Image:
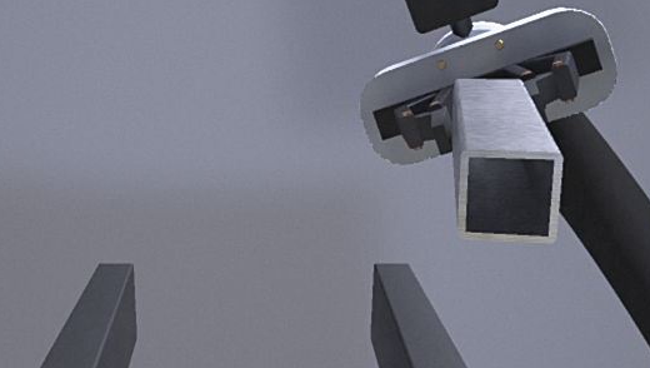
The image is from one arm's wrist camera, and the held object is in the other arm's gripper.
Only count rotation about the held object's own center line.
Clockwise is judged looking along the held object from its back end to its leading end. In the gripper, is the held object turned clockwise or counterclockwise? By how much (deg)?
20° counterclockwise
